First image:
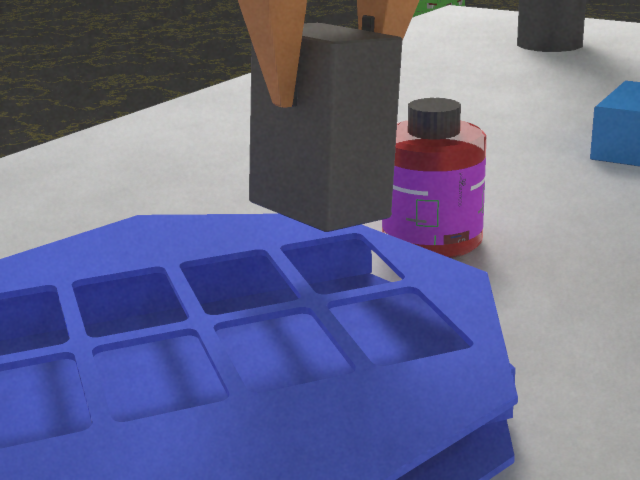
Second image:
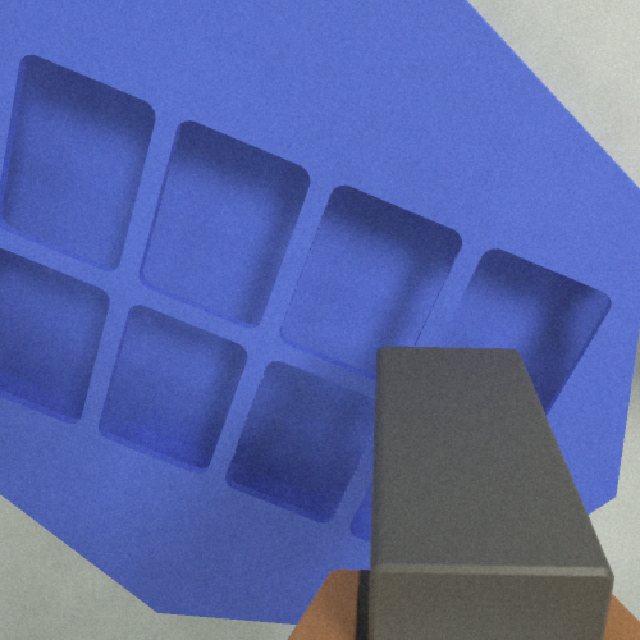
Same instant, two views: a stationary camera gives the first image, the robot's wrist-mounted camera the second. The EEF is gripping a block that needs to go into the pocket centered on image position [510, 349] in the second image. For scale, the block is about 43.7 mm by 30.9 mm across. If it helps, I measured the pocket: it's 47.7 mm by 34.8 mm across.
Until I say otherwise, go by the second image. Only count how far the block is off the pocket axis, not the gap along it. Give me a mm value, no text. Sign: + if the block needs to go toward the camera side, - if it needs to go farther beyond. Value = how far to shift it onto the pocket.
5.9
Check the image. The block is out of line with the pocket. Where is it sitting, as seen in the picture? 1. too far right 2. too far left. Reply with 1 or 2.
2
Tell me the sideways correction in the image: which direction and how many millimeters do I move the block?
Right, 17.0 mm
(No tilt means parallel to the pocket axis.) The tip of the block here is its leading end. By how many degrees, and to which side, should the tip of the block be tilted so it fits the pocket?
6° to the right
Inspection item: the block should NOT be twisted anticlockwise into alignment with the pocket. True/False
True
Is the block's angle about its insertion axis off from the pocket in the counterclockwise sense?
Yes.
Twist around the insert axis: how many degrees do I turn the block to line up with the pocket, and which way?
20°, clockwise
